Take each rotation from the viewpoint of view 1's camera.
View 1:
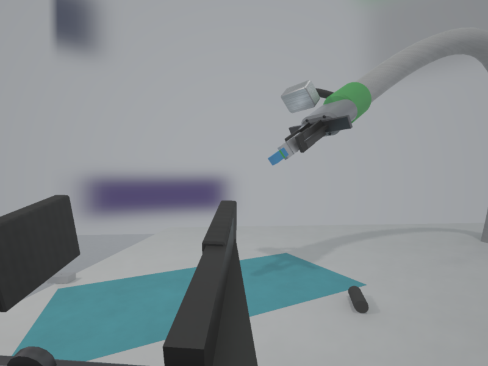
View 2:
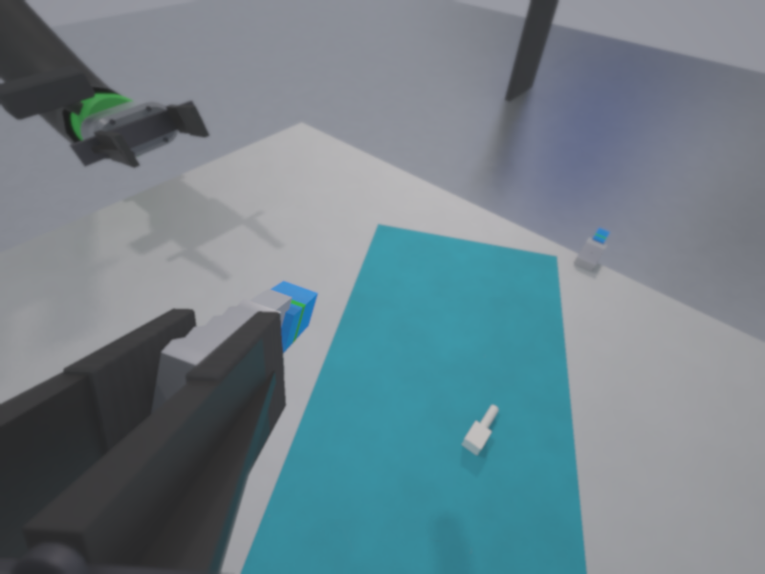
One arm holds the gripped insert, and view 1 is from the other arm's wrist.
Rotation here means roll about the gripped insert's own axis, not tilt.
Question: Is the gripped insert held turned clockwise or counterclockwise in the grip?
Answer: counterclockwise

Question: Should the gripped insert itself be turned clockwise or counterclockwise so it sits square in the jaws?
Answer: clockwise
